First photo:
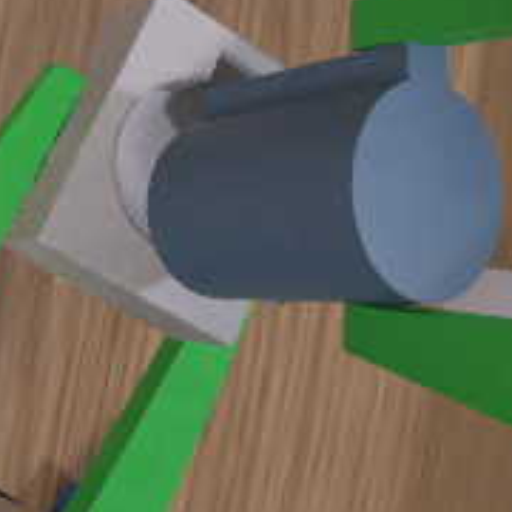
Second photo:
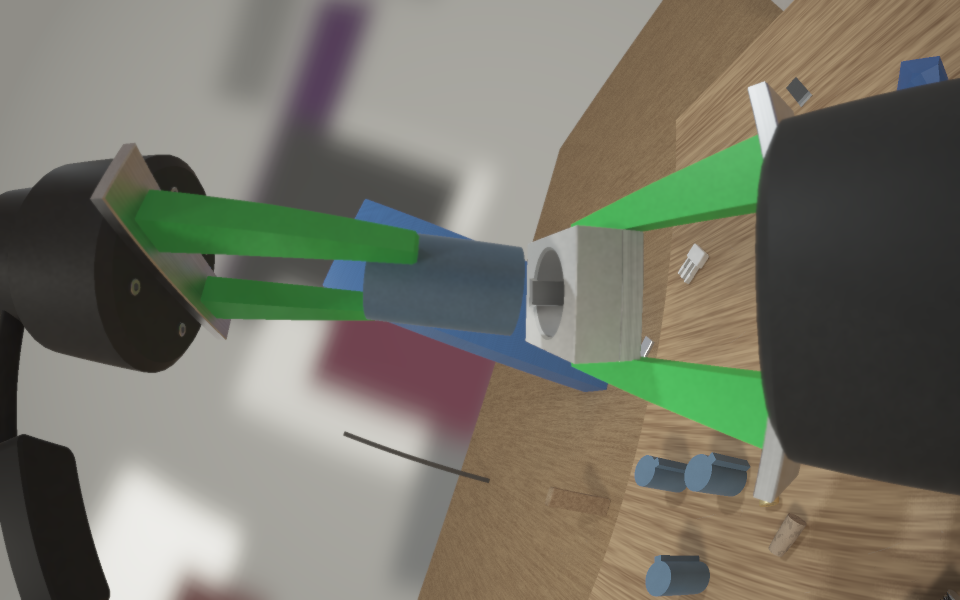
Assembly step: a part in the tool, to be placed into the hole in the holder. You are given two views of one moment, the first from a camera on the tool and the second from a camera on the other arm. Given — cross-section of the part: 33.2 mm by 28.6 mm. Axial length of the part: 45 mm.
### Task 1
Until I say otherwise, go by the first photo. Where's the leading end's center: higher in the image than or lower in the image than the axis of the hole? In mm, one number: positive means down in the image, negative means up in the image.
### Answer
7.5
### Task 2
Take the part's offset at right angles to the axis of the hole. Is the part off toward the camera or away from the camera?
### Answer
toward the camera
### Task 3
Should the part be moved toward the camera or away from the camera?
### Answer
away from the camera
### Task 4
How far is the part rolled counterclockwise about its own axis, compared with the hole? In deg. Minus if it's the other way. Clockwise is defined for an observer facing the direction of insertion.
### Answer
27
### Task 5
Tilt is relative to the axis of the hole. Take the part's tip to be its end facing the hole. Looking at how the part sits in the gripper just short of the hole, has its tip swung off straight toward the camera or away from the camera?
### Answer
Its tip has swung 7° toward the camera.
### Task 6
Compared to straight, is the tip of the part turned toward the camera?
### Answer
Yes
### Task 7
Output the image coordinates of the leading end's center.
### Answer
(222, 209)
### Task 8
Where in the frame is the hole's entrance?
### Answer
(199, 166)
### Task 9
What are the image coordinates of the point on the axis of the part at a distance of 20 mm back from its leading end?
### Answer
(304, 202)
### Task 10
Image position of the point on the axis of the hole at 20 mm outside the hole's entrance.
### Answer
(259, 156)
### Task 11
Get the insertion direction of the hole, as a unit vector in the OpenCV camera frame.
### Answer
[-0.38, 0.06, 0.92]
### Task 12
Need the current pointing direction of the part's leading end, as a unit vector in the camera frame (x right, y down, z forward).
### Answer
[-0.49, 0.07, 0.87]
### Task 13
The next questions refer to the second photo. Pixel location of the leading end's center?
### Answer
(514, 291)
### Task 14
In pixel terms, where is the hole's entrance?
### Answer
(546, 293)
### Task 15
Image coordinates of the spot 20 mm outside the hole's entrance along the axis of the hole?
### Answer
(490, 292)
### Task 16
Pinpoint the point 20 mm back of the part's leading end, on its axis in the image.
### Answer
(451, 283)
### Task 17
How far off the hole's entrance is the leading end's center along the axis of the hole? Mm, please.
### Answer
14.2 mm
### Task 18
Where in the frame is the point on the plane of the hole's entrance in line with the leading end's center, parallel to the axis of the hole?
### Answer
(555, 292)
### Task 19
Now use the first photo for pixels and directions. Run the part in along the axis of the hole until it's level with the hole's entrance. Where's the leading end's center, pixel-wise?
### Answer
(181, 212)
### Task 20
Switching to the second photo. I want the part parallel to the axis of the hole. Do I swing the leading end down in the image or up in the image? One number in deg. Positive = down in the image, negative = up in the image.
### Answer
-6
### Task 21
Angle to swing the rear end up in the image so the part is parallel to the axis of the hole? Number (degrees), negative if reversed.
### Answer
-6
